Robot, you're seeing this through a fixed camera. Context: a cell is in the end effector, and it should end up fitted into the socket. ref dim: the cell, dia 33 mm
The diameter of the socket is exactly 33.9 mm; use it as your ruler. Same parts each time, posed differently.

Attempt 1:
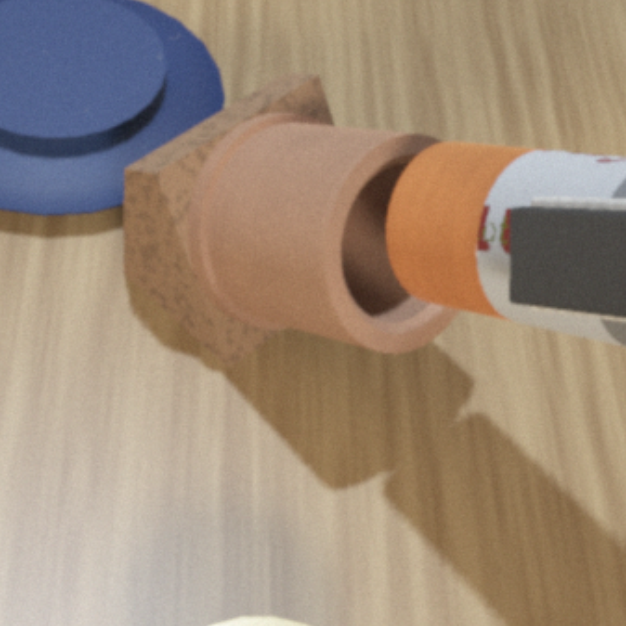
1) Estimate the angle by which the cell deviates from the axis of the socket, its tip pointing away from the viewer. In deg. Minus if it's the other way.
0.0
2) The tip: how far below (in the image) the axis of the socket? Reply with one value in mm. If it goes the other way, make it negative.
-5.7
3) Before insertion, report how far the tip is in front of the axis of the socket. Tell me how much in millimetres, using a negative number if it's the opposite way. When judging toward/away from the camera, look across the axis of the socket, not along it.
+0.8
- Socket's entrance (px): [407, 244]
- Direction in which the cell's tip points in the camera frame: [-0.59, -0.14, 0.79]

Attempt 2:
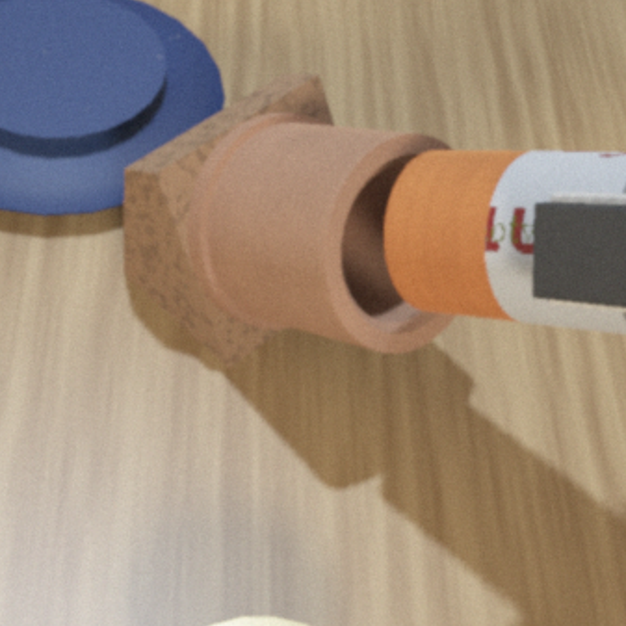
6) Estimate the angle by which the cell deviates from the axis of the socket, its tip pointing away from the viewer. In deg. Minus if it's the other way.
-6.9
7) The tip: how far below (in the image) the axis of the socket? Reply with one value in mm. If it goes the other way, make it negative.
-3.6
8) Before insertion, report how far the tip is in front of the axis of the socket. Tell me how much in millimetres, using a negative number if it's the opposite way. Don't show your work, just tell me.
+0.8
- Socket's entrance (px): [407, 244]
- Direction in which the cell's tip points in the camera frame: [-0.70, -0.07, 0.71]

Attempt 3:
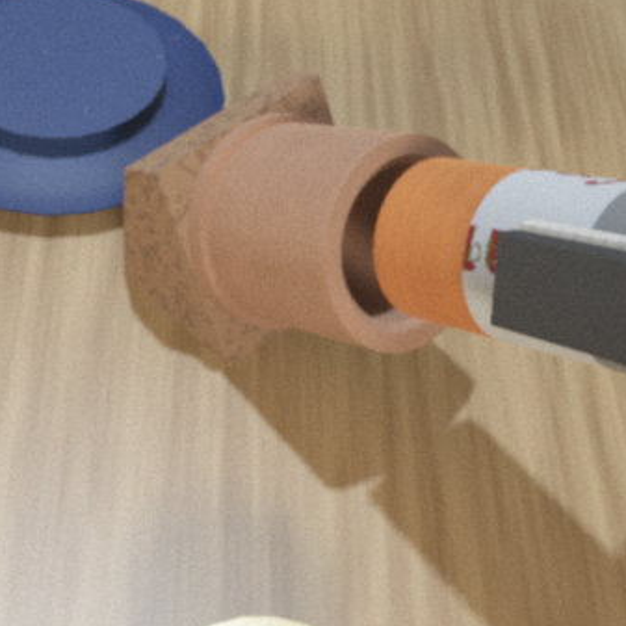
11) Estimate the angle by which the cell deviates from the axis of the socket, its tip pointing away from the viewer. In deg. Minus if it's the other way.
+0.2
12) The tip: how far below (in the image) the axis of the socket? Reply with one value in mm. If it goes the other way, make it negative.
-2.1
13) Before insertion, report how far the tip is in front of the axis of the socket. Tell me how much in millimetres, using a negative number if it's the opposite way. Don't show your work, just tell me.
+2.4
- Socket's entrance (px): [407, 244]
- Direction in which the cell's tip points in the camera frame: [-0.59, -0.15, 0.79]

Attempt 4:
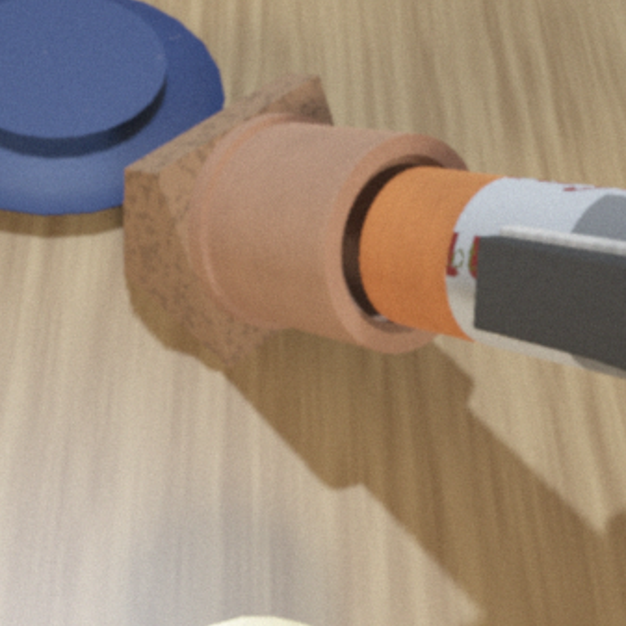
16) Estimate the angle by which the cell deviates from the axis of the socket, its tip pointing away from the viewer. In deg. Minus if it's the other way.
0.0
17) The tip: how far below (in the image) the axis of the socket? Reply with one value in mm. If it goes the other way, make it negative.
0.0
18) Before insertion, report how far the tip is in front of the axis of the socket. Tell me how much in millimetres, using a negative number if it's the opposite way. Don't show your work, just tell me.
0.0
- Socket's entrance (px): [407, 244]
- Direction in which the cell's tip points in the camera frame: [-0.59, -0.14, 0.79]

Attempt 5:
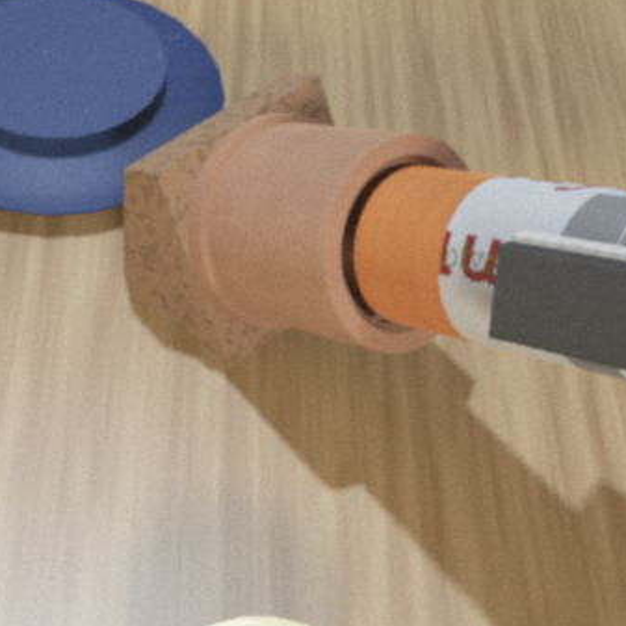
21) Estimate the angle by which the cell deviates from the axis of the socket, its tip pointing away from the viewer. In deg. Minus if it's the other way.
+0.2
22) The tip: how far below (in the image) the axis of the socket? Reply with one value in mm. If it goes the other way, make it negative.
0.0
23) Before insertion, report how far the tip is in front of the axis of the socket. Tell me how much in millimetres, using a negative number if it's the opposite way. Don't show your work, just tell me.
+0.1
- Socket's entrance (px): [407, 244]
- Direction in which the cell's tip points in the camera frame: [-0.59, -0.14, 0.79]

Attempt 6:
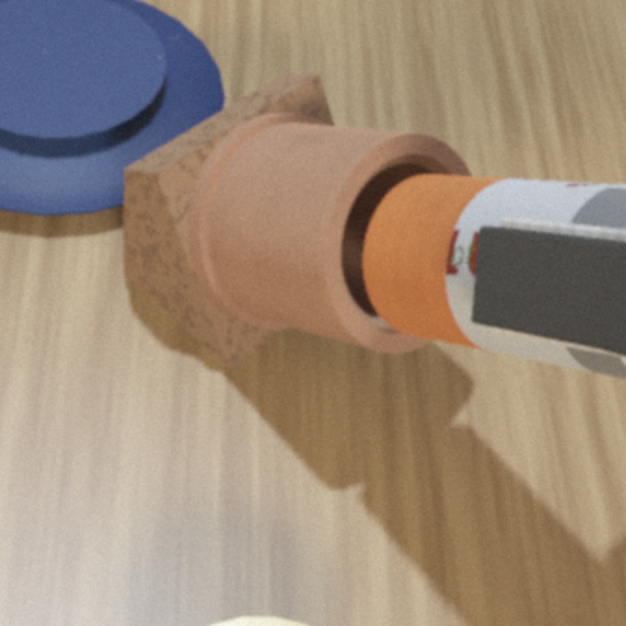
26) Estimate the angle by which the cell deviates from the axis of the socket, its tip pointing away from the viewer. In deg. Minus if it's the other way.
+4.0
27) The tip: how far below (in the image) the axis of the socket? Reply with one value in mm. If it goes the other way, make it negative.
+1.6
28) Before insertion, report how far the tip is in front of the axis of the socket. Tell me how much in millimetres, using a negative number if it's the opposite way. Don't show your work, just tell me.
+2.8
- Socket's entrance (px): [407, 244]
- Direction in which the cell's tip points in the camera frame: [-0.54, -0.09, 0.83]

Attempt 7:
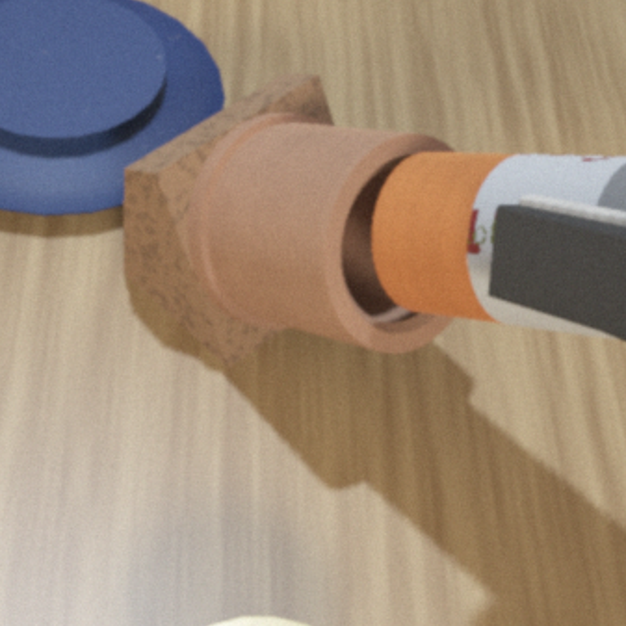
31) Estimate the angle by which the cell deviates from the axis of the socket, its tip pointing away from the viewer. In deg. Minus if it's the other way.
-4.2
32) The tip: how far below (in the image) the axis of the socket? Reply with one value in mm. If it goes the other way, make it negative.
-3.1
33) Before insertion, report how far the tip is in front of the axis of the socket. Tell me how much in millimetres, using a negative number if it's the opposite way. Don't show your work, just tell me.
+0.5
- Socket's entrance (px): [407, 244]
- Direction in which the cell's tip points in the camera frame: [-0.66, -0.08, 0.75]

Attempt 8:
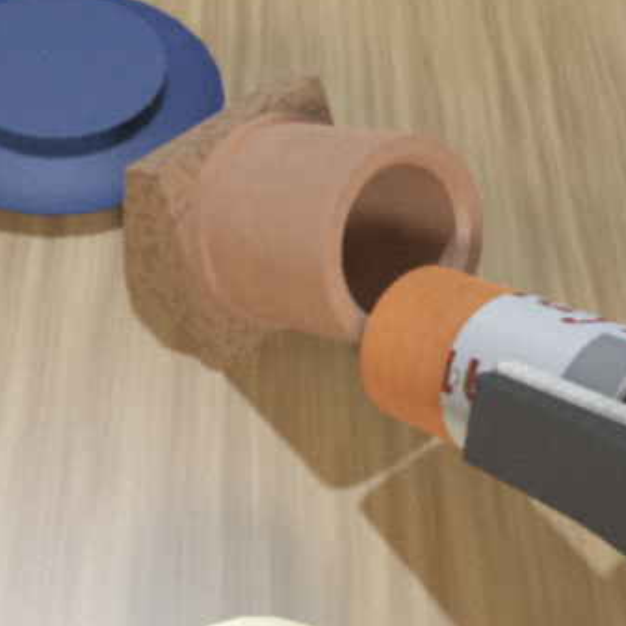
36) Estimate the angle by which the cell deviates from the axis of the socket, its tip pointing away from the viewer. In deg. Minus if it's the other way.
+1.2
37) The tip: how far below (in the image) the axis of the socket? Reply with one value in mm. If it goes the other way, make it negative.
+19.3
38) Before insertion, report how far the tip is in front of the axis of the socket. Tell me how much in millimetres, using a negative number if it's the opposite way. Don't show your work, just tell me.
-5.7
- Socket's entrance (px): [407, 244]
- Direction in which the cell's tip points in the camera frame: [-0.56, -0.22, 0.80]
